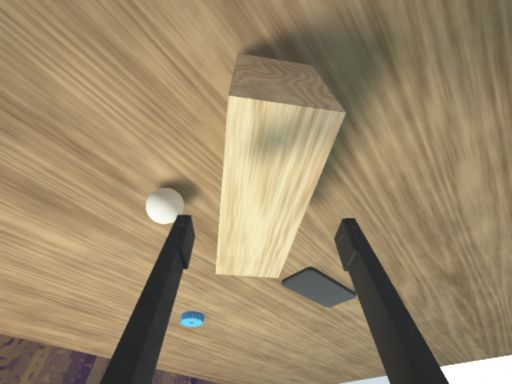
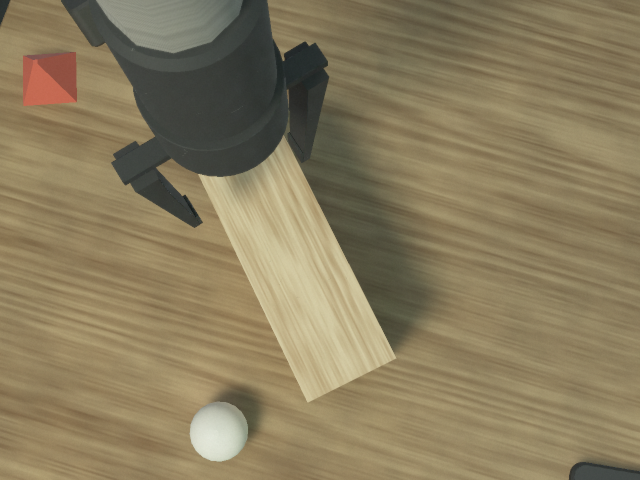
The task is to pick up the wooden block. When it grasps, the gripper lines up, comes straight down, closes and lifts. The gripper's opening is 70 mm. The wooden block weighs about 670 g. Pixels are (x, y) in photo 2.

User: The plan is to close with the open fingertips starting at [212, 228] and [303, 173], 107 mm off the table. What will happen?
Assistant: The fingers miss it, and close on air.
